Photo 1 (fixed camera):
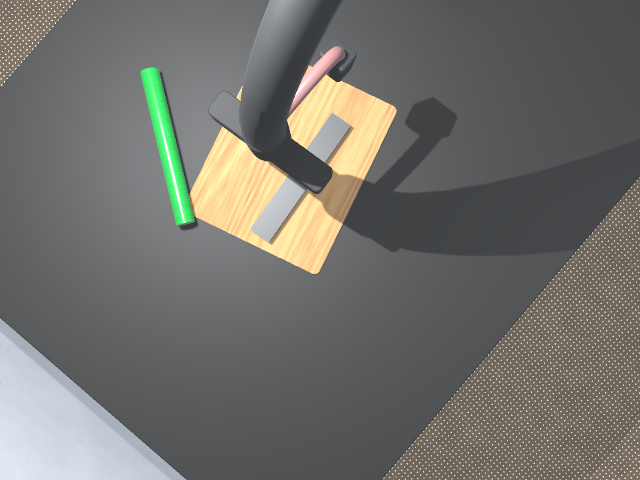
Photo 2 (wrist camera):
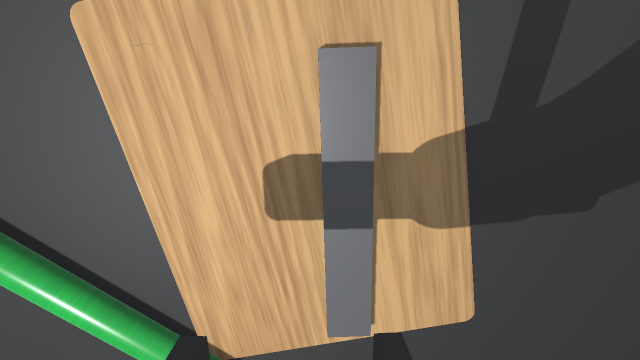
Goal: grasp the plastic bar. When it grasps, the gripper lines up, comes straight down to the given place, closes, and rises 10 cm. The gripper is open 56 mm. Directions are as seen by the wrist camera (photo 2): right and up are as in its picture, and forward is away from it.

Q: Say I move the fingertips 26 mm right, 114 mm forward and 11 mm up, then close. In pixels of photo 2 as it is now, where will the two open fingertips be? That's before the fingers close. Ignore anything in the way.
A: (301, 250) and (385, 249)

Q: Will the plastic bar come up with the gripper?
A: Yes.

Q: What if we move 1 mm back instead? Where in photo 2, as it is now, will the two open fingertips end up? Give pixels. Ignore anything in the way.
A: (208, 353) and (373, 350)

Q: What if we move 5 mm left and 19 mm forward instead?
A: (212, 327) and (352, 325)

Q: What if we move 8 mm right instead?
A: (232, 352) and (395, 349)

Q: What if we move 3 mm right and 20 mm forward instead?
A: (233, 327) and (373, 325)
